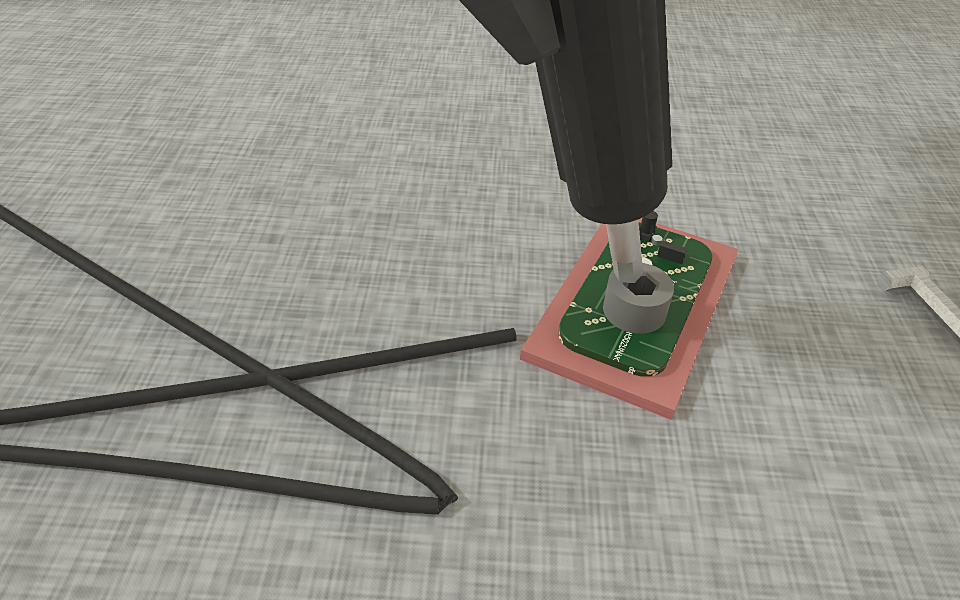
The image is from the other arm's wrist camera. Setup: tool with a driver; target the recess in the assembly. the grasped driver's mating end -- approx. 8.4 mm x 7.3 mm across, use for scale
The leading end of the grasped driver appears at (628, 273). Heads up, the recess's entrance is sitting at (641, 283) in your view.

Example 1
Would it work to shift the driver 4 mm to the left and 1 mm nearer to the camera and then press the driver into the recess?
Not yet. That move goes the wrong way. Swing the driver's top 12° to the right and 13° further from the camera, pivoting on its tip. Turn it 16° anticlockwise, as seen from its top. Move the driver 4 mm to the right and 1 mm nearer to the camera. Then guide it straight in.
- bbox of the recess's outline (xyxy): [626, 274, 656, 293]
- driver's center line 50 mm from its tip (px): (611, 143)
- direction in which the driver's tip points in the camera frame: [0.24, 0.59, 0.77]
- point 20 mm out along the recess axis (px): (654, 229)
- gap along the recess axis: 2 mm
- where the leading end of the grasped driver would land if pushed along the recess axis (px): (627, 279)
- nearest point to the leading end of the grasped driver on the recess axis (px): (642, 278)
